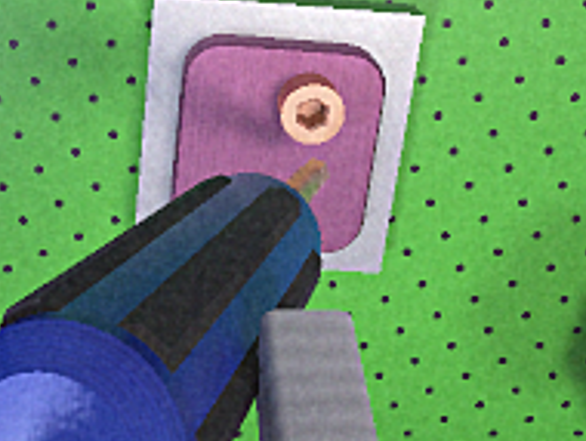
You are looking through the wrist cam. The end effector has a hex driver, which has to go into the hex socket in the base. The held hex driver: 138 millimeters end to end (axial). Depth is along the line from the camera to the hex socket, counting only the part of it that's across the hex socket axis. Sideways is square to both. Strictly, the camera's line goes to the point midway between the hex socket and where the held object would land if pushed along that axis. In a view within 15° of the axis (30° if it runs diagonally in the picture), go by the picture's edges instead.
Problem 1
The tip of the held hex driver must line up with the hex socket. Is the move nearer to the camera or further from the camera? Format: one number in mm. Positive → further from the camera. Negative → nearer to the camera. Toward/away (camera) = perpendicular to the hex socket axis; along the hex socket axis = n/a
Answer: -6.9
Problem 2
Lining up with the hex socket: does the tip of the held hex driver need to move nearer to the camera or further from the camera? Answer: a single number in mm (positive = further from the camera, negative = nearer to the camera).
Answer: -6.9
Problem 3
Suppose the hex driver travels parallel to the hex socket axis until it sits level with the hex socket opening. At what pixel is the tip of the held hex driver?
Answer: x=308, y=148
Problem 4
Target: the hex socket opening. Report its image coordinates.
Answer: x=312, y=114
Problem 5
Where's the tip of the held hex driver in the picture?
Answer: x=315, y=171
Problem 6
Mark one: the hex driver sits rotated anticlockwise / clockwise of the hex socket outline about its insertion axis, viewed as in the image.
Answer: anticlockwise
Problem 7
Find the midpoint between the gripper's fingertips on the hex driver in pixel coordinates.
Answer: x=127, y=353
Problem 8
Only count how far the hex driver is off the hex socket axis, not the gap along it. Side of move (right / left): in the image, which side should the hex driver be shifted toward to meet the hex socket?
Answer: Right
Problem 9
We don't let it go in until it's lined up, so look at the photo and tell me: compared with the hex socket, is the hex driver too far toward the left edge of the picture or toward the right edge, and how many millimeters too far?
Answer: Toward the left edge, 3.4 mm
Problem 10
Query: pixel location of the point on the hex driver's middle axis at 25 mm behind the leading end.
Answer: x=296, y=193
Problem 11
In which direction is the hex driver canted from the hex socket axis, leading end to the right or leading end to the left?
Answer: right
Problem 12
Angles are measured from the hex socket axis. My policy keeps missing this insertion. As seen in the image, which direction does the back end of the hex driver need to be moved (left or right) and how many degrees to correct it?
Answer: Right, 10.1 degrees
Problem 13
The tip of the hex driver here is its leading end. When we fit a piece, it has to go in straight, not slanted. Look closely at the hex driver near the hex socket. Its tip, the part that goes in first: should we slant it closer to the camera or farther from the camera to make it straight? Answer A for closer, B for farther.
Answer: A
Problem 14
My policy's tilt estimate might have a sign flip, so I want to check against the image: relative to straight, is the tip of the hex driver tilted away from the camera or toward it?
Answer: The tip is tilted away from the camera.
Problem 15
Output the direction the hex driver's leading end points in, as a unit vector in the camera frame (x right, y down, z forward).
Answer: [0.29, -0.09, 0.95]
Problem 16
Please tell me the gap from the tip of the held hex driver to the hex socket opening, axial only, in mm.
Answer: 11.8
